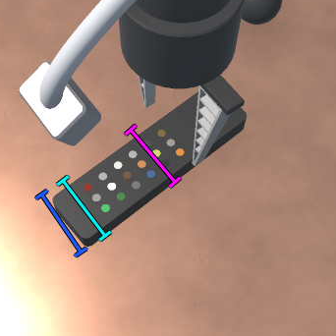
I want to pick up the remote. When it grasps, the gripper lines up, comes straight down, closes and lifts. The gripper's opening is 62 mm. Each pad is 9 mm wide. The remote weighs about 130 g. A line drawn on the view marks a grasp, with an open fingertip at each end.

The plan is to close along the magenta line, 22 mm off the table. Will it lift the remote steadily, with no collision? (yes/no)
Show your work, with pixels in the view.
Open fingertips: (130, 129) and (175, 182)
Way in: clear.
Between the pads: nothing. They close 2 mm short of it.
Answer: no
